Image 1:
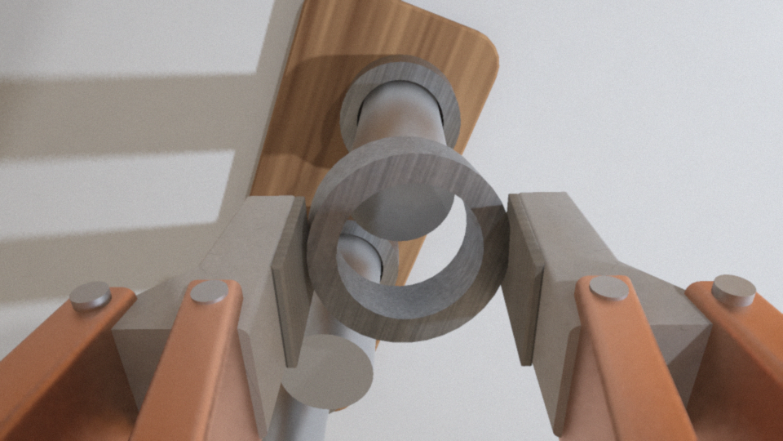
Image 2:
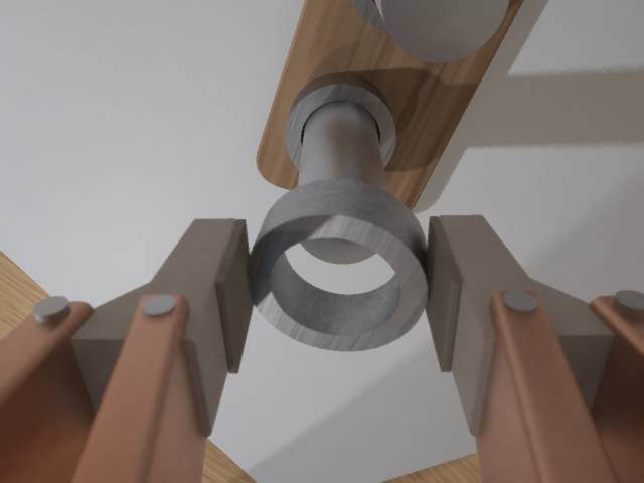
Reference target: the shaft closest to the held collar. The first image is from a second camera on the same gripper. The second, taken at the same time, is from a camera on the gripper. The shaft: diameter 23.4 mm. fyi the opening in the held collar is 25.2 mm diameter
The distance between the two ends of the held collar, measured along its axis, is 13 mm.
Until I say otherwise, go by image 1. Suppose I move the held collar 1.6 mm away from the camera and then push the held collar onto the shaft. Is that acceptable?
No. That move goes the wrong way. Swing the held collar's back end 8° left and 4° away from the camera, pivoting on its leading end. Shift the held collar 1.6 mm towards the camera. Then slide it straight on.
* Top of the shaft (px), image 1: (399, 191)
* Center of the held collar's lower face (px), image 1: (401, 226)
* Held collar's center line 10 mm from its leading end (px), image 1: (408, 248)
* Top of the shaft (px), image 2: (343, 223)
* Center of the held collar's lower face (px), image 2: (342, 250)
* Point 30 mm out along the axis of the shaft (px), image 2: (346, 307)
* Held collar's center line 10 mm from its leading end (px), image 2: (336, 281)
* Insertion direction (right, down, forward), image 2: [0.01, -0.55, 0.84]
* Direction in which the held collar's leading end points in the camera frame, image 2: [0.15, -0.60, 0.78]
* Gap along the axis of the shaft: 13.4 mm
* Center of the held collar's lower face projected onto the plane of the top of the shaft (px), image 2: (341, 217)
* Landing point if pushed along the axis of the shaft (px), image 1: (401, 198)
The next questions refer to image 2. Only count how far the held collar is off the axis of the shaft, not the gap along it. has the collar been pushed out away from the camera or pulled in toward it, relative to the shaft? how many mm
pulled in toward the camera, 1.7 mm
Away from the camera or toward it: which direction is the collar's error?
Toward the camera.
